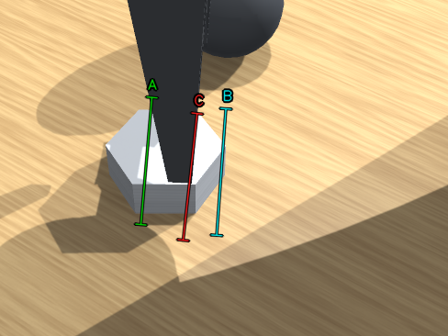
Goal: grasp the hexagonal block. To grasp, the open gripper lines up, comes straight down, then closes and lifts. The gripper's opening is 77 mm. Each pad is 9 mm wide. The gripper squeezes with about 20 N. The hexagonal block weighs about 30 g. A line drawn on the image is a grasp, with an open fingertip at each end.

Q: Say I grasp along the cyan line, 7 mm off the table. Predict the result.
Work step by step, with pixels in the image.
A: Open fingertips: (216, 235) and (225, 108)
Way in: clear.
The fingers overlap it by 12 mm from their tips.
They only catch its edge, so the first finger pushes it aside.
Answer: A finger catches its edge, and pushes it aside.
